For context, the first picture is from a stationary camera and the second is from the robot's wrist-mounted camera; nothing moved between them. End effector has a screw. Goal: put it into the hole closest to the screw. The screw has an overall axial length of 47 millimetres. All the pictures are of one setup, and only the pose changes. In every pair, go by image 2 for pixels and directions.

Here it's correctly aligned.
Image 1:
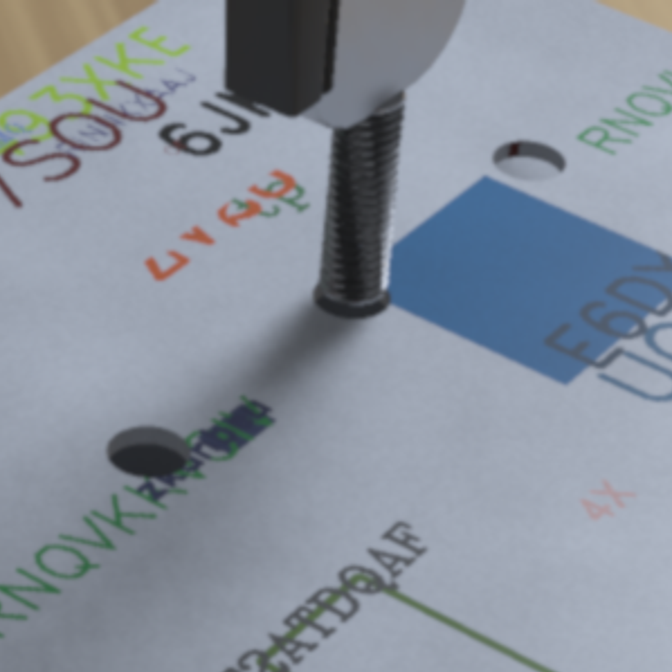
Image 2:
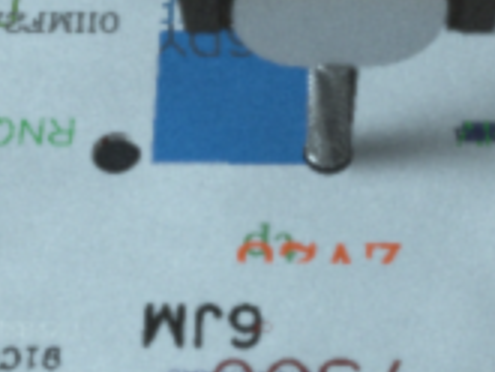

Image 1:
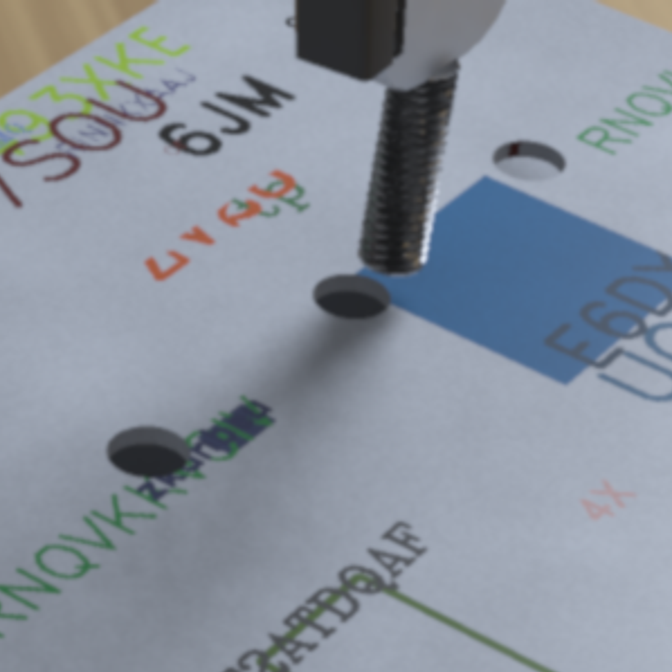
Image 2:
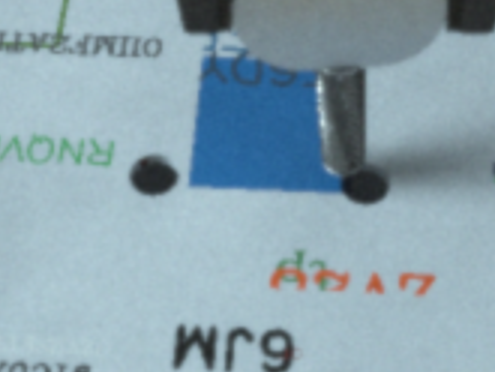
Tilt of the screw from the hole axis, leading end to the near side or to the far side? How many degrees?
1° to the near side
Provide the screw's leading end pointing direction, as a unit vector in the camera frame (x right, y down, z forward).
[0.08, 0.46, 0.88]
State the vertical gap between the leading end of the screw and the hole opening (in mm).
4
